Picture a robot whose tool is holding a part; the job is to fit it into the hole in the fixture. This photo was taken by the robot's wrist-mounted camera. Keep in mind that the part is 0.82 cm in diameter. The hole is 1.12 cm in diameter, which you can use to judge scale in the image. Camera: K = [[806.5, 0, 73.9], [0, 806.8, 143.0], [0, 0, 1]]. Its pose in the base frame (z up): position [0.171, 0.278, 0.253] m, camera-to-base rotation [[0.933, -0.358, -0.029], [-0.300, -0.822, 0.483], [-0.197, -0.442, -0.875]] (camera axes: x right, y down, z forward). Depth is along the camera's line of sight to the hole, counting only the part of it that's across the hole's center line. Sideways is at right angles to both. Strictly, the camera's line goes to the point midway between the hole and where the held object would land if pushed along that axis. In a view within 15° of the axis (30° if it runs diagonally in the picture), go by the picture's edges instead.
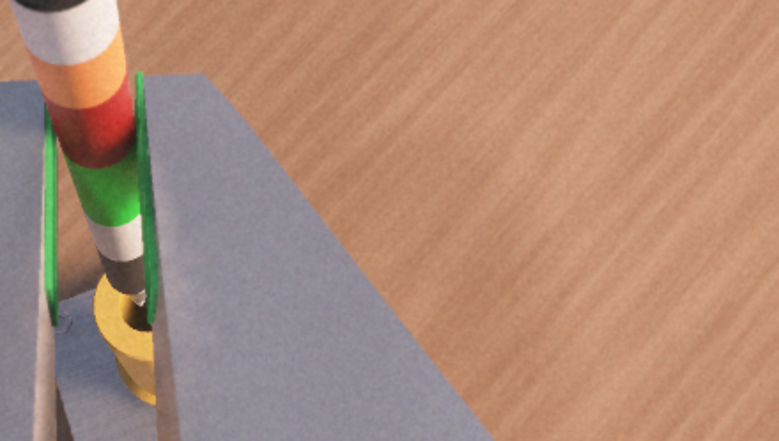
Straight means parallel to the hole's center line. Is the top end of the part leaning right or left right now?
Right
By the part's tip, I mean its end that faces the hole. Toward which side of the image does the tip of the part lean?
Left
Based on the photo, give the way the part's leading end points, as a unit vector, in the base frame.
[-0.05, 0.01, -1.00]
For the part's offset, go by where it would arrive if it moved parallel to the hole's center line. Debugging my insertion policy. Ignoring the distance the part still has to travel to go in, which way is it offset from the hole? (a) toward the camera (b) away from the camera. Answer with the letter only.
a
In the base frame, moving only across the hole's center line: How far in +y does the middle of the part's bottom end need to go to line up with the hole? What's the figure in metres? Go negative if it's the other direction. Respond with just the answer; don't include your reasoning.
0.0030
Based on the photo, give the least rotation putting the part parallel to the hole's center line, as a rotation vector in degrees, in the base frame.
[-1, -3, 0]
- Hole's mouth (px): (147, 303)
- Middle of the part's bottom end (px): (140, 303)
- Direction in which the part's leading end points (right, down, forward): [0.14, 0.45, 0.88]
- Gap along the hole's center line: 0.0113 m
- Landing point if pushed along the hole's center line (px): (147, 319)
